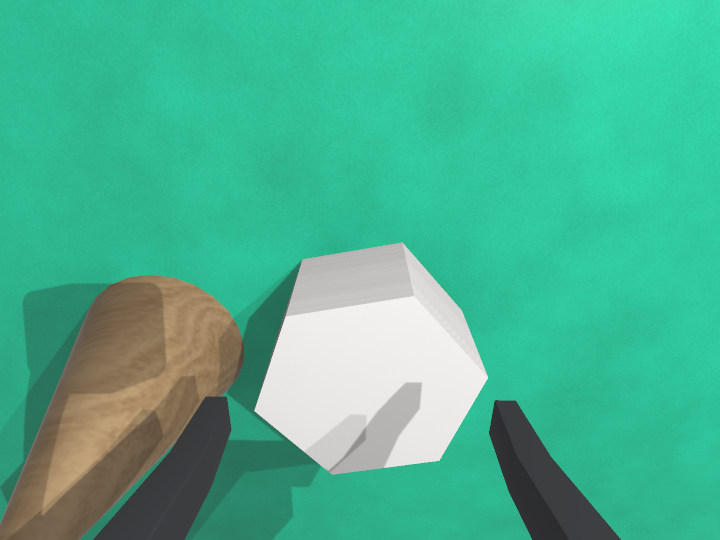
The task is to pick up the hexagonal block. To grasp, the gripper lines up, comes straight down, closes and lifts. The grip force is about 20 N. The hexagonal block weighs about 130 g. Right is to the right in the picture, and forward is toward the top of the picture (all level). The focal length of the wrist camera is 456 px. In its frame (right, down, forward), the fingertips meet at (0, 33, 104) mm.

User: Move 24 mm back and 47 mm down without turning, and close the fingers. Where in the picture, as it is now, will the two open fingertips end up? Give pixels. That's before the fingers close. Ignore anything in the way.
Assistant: (273, 371) and (448, 373)

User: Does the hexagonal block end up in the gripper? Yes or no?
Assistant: No
